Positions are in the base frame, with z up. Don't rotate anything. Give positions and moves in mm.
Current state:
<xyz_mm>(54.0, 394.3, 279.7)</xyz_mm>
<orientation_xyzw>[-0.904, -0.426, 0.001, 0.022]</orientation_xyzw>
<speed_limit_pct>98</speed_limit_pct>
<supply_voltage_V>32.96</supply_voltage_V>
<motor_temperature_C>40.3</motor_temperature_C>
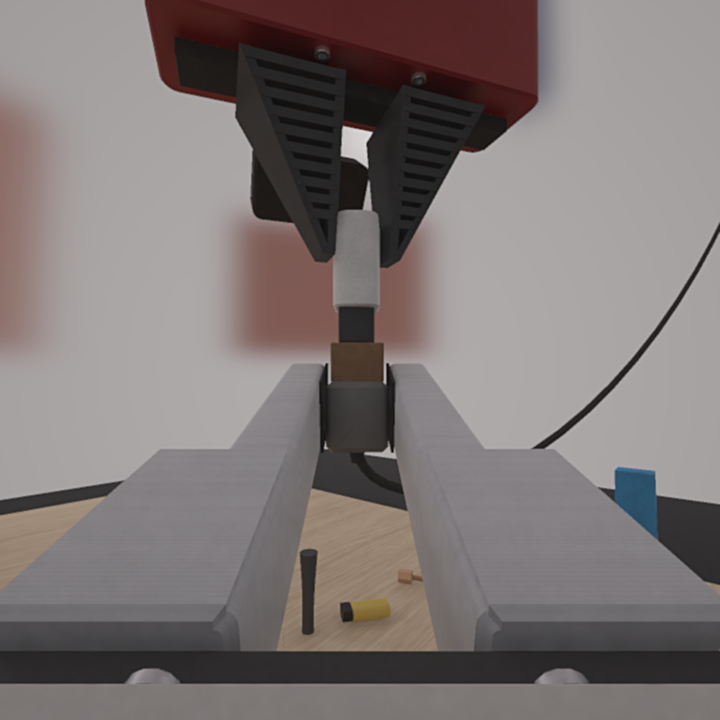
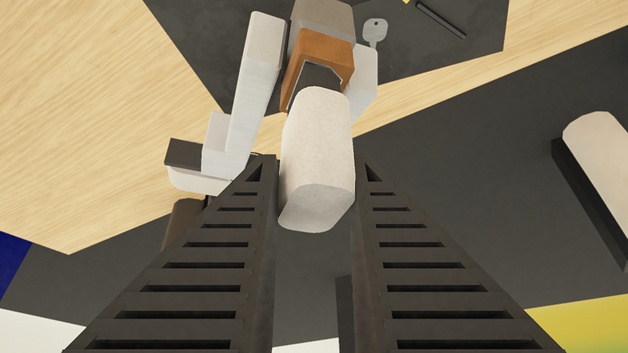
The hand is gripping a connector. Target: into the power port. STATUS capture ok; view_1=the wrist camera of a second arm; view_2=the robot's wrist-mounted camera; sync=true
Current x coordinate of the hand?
54.0 mm
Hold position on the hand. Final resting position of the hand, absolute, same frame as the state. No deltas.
(54.0, 394.3, 279.7)
